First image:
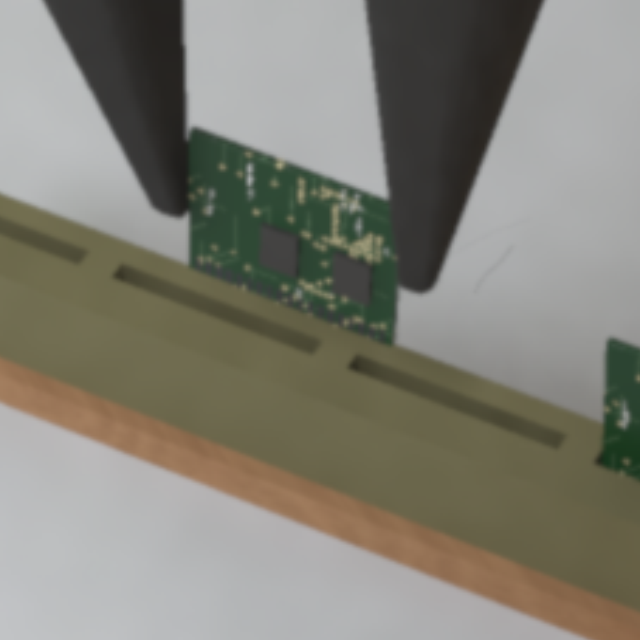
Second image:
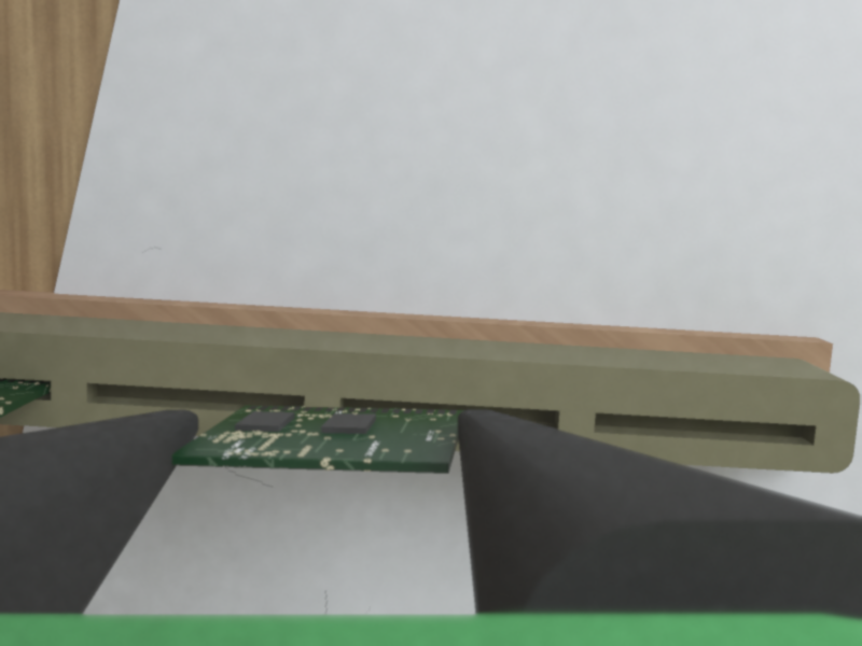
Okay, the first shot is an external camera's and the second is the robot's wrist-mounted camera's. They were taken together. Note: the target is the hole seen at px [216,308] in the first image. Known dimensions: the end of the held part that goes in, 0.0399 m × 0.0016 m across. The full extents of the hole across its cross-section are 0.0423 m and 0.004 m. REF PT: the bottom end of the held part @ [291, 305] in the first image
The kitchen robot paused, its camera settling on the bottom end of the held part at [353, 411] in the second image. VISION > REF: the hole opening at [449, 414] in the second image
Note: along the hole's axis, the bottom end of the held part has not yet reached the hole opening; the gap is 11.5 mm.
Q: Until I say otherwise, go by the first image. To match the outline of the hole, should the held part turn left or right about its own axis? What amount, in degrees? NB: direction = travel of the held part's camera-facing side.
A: 3° left
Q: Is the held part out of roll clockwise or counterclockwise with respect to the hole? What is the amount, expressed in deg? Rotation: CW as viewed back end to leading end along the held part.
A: 3° counterclockwise
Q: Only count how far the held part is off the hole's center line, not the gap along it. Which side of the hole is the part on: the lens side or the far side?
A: the lens side
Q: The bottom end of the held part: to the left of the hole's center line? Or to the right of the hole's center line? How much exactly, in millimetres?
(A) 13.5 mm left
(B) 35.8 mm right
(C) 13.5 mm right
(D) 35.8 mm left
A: C
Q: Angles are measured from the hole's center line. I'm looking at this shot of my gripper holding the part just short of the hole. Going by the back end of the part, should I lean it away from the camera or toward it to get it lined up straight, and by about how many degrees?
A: Away from the camera, 4°
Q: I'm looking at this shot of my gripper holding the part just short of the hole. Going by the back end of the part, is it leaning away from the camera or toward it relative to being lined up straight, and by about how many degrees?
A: Toward the camera, 4°
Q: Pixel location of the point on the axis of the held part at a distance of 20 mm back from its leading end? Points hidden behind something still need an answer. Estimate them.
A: [294, 231]
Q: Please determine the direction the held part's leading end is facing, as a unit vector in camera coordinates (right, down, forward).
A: [-0.06, 0.63, 0.77]
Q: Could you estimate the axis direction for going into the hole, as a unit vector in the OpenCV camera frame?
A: [0.00, 0.69, 0.73]
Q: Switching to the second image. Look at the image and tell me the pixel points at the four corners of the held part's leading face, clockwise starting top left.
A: [246, 405], [463, 410], [463, 418], [246, 413]
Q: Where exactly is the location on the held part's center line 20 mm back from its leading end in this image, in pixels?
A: [331, 437]
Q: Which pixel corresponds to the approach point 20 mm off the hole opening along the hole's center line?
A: [450, 442]
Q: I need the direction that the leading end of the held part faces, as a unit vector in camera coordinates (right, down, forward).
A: [0.10, -0.10, 0.99]
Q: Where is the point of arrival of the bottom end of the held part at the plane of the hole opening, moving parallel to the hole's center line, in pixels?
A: [359, 397]
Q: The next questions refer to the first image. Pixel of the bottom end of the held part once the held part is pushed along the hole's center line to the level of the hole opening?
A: [294, 349]
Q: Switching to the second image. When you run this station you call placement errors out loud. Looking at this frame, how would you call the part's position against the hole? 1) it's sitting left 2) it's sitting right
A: 1
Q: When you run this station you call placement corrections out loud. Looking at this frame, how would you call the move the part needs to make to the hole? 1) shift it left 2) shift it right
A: 2
